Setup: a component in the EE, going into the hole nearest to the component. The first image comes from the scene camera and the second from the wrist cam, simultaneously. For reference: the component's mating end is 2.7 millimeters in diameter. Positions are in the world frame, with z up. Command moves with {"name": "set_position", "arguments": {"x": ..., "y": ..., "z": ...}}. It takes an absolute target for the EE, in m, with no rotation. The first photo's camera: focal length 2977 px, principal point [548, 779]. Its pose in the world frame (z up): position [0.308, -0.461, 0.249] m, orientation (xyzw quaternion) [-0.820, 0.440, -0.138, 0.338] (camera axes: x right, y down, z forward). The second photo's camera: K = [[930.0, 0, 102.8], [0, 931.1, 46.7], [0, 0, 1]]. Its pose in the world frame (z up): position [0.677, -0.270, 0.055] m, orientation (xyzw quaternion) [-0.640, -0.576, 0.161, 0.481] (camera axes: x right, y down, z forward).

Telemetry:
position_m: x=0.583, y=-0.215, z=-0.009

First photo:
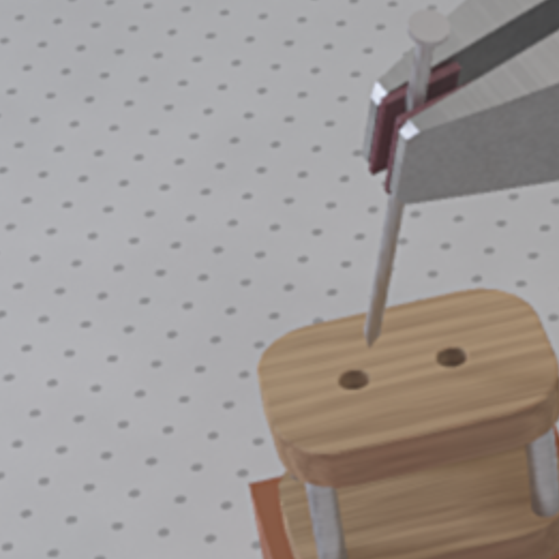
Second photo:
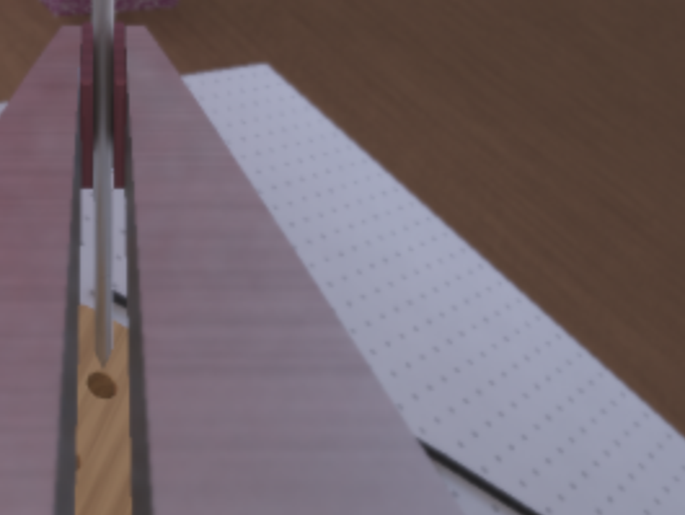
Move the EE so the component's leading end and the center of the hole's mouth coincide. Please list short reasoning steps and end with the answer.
Now at x=0.583, y=-0.215, z=-0.009
Move by x=-0.002, y=0.003, z=-0.007
x: 0.583 - 0.002 = 0.581
y: -0.215 + 0.003 = -0.212
z: -0.009 - 0.007 = -0.016
So: {"name": "set_position", "arguments": {"x": 0.581, "y": -0.212, "z": -0.016}}
